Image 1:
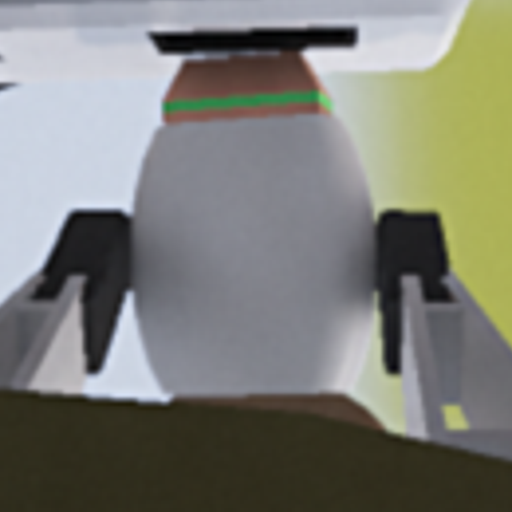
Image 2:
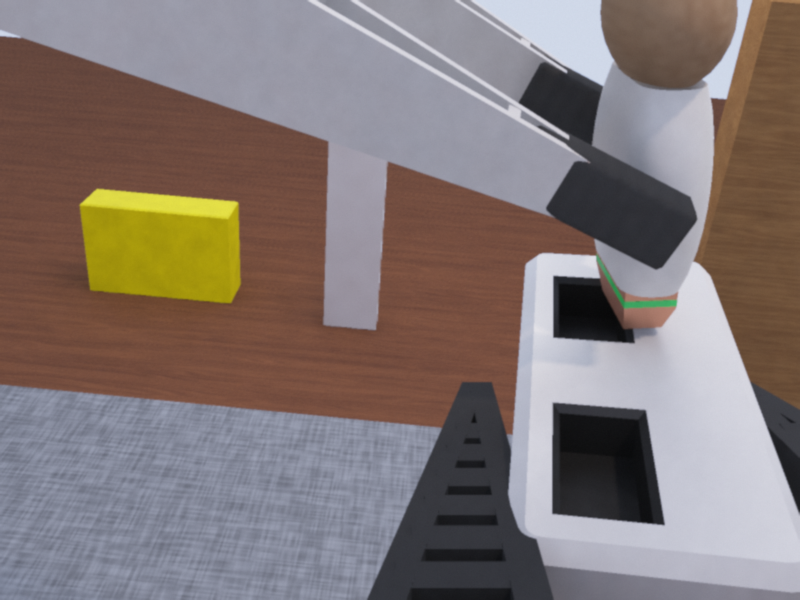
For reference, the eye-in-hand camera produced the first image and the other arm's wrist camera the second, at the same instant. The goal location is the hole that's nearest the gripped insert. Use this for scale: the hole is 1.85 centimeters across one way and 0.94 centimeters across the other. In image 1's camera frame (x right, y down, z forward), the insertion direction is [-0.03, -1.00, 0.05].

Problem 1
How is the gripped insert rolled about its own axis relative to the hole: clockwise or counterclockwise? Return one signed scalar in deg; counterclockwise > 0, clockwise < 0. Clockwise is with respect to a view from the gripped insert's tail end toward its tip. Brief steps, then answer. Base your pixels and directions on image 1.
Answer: Across its tip, its midline runs from (190, 64) to (304, 56)
Matched to the hole, that would run from (188, 62) to (305, 58)
So it's rolled about 11° counterclockwise
So: 11
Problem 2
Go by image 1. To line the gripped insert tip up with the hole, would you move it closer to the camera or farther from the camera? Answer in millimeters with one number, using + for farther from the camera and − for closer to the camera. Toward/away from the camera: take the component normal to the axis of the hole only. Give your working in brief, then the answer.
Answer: Image 1: tip at (246, 60), hole at (255, 40)
Image 2: tip at (630, 308), hole at (591, 306)
Let g be the gap along the axis, d the offset away from image 1's camera, and s the offset to the right in image 1
s ≈ -0.9 mm
In image 1 it looks 2.0 mm out along the axis: 0.98 g + 0.21 d = 2.0
In image 2 it looks 5.7 mm across the axis (right is positive): 1.0 d - 0.03 s = 5.7
Solving: g = 0.8 mm, d = 5.7 mm
So: -5.7
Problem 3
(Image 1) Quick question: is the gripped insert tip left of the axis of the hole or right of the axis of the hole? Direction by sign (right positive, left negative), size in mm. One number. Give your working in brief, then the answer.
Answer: Tip at (246, 60), hole at (255, 40)
Gap along the axis ≈ 0.8 mm
Pushed straight in, it lands at (246, 52)
Its miss has a component of 9.1 px left
Scale that way ≈ 9.9 px/mm
Offset = 9.1 / 9.9 = 0.9 mm
So: -0.9
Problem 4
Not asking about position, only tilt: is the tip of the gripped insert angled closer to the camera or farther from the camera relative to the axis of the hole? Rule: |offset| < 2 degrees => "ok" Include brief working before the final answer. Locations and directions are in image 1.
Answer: If it were straight, the gripped insert would be seen about 79° from end-on
It's seen about 78° from end-on
Its tail end leans 79 - 78 = 1° closer to the camera, so its tip points farther from the camera
So: ok
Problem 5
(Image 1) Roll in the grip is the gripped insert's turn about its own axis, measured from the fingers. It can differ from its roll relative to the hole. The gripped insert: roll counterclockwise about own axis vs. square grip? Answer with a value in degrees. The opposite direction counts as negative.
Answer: 11
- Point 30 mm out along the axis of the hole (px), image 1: (264, 344)
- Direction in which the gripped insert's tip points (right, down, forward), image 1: [-0.03, -1.00, 0.07]
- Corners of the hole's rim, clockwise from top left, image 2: (558, 278), (619, 281), (628, 339), (559, 335)
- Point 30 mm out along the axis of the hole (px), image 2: (612, 107)
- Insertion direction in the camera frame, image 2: [0.01, 0.89, 0.47]
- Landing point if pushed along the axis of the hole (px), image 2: (630, 313)
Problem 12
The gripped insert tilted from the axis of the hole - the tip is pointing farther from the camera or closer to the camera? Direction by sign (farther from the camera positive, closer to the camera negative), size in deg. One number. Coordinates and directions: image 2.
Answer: 0
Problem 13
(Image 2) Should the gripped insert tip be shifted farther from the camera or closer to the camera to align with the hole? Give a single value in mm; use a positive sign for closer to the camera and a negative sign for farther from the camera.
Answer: -0.6
